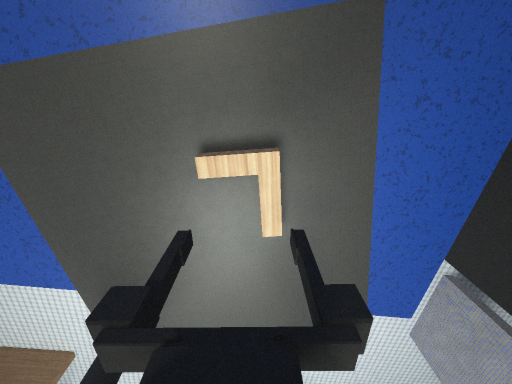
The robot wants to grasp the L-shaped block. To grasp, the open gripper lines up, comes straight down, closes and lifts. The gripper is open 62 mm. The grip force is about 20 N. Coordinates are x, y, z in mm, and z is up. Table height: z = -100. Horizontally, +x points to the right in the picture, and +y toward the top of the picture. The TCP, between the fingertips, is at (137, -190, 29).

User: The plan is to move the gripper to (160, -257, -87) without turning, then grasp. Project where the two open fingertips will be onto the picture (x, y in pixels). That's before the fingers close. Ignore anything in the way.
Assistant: (242, 229) and (292, 228)

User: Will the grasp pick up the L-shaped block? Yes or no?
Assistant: Yes

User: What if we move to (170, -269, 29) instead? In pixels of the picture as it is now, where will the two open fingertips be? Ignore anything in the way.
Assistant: (246, 323) and (326, 322)

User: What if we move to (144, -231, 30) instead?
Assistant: (208, 287) and (297, 287)

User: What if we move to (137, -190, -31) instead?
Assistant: (210, 198) and (280, 197)

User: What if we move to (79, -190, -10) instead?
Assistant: (133, 208) and (211, 207)

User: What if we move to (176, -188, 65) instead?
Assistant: (253, 276) and (384, 274)

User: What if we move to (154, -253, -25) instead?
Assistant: (232, 260) and (296, 259)

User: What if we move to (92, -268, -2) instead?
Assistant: (162, 290) and (230, 289)

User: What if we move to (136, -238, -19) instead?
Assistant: (211, 250) and (278, 250)
